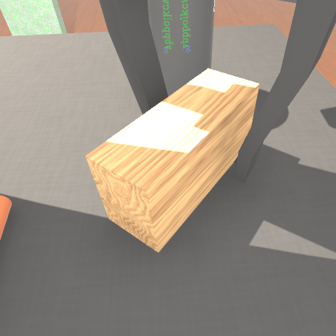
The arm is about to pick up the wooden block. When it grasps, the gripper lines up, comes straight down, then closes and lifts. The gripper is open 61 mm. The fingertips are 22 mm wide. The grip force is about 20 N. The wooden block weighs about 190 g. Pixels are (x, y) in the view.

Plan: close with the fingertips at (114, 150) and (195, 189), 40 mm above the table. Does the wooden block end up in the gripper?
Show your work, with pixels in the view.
Way in: clear.
The fingers overlap it by 19 mm from their tips.
Width at the pads: 43 mm
Once gripped, the pads press on it head-on.
Weight: about 190 g
Center of mass: (186, 149), 35 mm horizontally from the middle of where it's gripped
The pads can hold that.
Answer: Yes
